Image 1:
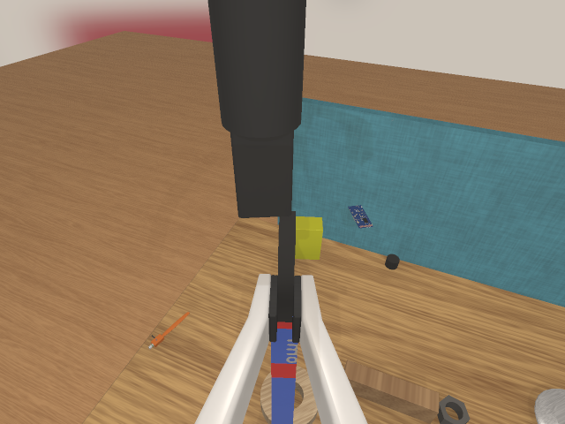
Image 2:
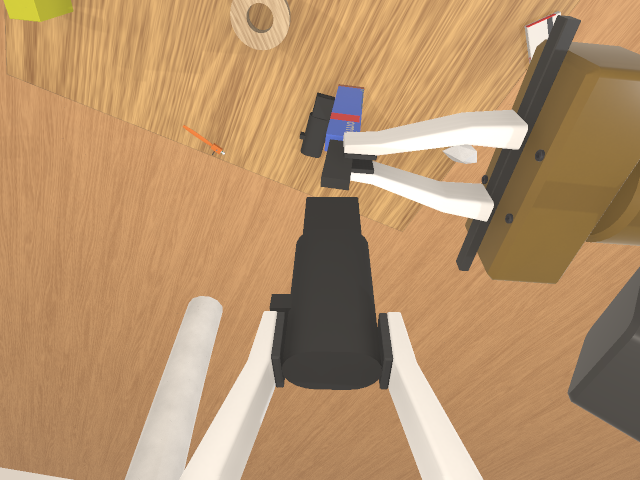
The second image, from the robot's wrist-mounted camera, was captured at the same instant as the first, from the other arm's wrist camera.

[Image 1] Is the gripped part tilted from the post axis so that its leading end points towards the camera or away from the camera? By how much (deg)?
away, 5°
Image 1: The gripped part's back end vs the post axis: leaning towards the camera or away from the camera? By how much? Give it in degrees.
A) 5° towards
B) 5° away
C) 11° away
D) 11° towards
A
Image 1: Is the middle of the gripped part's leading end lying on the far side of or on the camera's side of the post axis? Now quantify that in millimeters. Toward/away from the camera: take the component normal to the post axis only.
0 mm
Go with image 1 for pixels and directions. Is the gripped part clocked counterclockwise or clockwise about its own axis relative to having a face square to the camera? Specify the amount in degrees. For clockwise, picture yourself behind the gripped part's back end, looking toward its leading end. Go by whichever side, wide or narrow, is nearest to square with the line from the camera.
counterclockwise, 1°
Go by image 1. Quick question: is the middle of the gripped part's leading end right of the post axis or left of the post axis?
left
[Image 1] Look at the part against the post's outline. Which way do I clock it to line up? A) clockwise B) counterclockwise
A
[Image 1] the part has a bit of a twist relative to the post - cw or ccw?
ccw
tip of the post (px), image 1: (287, 222)
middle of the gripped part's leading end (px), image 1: (263, 193)
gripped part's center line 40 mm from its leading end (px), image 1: (258, 42)
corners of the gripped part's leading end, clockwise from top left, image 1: (240, 174), (285, 172), (291, 216), (238, 219)
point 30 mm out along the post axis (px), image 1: (289, 126)
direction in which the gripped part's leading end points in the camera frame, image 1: [0.00, 0.79, 0.61]
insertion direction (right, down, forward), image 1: [-0.01, 0.84, 0.54]
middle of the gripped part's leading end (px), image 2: (332, 210)
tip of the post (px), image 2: (335, 183)
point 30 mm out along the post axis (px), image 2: (327, 225)
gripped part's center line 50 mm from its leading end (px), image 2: (331, 301)
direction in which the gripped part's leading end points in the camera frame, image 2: [0.03, -0.62, 0.78]
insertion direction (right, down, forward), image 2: [0.12, -0.61, 0.78]
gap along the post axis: 10 mm
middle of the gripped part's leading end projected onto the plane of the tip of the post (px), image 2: (334, 197)
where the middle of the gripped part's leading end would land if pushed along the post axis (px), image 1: (264, 222)
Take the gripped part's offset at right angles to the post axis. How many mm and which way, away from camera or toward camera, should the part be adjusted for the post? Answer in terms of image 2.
7 mm toward the camera.
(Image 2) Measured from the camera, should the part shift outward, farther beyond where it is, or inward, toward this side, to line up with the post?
Inward
